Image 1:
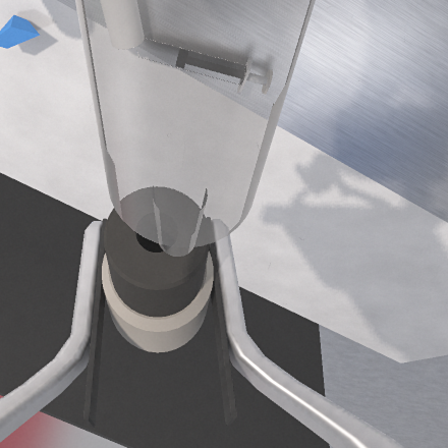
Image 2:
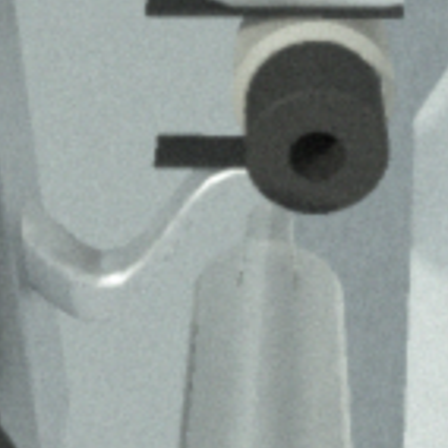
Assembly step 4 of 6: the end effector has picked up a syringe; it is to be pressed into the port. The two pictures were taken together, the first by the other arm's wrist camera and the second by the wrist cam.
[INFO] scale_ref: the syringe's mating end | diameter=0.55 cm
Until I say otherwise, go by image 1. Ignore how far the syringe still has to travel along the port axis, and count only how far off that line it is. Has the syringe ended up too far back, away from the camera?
No
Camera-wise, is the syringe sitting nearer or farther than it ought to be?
nearer
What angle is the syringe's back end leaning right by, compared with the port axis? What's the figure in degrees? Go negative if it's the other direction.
0.0
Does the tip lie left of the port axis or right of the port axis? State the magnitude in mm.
right, 2.6 mm
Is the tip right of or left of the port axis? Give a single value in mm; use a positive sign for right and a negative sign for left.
2.6
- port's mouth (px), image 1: (156, 231)
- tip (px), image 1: (177, 237)
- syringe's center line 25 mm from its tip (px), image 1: (186, 76)
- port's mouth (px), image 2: (316, 156)
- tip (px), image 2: (269, 220)
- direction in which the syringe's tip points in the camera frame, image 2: [0.03, -0.68, 0.73]
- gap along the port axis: 8.1 mm
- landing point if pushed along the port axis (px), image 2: (269, 175)
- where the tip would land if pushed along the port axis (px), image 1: (175, 266)
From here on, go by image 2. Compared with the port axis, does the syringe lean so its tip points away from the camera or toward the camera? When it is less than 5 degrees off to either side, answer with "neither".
neither
